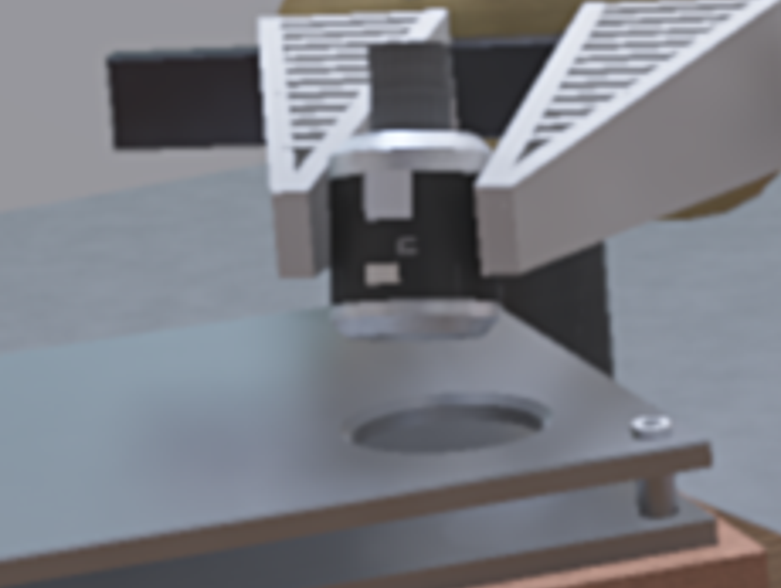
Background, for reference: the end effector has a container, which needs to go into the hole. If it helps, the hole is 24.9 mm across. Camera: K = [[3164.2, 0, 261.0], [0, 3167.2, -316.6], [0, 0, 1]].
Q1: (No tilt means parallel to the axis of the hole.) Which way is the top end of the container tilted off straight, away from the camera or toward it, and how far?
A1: Away from the camera, 18 degrees
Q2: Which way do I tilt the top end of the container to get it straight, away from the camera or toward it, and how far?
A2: Toward the camera, 18 degrees
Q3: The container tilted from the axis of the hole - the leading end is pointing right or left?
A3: Left
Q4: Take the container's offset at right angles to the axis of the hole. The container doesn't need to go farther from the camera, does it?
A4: Yes, it does.
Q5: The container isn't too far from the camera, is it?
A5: No, it isn't.
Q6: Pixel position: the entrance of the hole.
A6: (446, 421)
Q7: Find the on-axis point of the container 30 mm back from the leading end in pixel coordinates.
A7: (409, 96)
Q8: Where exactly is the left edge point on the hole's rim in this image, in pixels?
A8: (349, 429)
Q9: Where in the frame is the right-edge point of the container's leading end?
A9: (484, 335)
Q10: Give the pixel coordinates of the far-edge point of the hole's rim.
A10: (443, 395)
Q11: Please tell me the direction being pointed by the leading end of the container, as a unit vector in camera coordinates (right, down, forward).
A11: [0.01, 0.97, -0.26]
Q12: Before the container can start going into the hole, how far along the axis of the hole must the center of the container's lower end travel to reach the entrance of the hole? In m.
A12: 0.014 m
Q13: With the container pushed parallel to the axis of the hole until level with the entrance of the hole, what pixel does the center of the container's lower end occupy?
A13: (424, 444)
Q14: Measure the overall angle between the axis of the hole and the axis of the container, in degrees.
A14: 18°
